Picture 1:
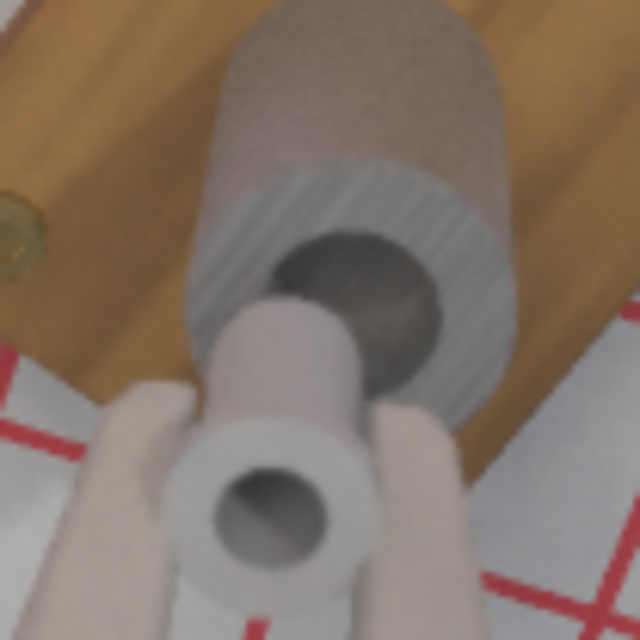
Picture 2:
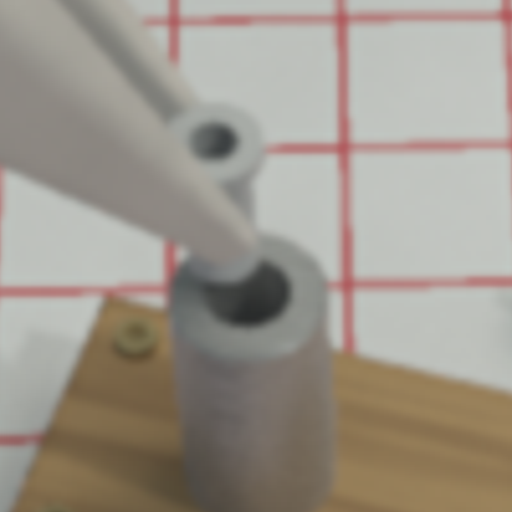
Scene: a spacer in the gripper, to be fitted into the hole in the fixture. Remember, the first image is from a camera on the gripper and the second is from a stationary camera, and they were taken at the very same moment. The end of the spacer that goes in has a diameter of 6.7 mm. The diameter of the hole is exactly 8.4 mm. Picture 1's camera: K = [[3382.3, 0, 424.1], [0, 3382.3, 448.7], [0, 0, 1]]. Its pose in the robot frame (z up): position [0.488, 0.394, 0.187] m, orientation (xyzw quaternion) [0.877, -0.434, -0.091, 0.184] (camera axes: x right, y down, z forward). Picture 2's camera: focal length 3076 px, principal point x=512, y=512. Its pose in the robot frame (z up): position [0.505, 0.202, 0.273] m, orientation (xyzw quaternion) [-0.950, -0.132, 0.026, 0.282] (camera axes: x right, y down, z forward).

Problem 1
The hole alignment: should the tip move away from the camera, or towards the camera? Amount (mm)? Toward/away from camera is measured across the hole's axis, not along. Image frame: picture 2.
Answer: 2.4 mm towards

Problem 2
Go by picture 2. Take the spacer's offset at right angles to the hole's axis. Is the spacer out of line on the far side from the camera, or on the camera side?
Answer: On the far side from the camera, 2.4 mm.
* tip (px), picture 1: x=285, y=367
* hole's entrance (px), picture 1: x=350, y=316
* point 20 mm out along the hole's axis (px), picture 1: x=340, y=499
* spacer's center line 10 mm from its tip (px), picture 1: x=277, y=457
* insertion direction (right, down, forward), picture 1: [0.00, -0.40, 0.92]
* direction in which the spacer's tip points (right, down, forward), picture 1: [0.00, -0.40, 0.92]
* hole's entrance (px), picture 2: x=247, y=292
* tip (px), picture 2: x=223, y=254
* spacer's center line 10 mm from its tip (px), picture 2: x=217, y=185
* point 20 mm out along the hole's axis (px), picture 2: x=237, y=155
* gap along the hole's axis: 3.0 mm
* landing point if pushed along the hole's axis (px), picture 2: x=224, y=273
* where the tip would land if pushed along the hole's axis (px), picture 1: x=288, y=342
